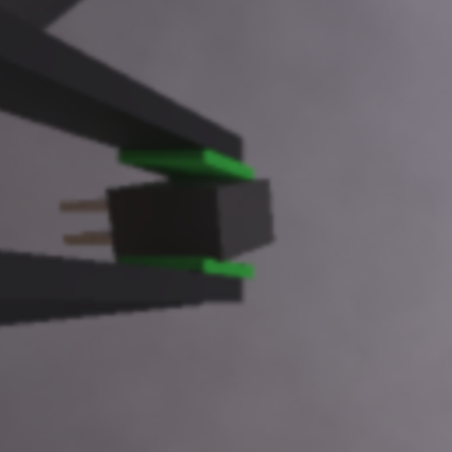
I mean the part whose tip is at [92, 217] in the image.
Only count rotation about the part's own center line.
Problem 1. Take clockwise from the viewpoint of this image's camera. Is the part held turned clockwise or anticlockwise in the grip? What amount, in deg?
12.6 deg anticlockwise
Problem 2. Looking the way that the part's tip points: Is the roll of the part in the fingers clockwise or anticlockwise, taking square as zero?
Anticlockwise
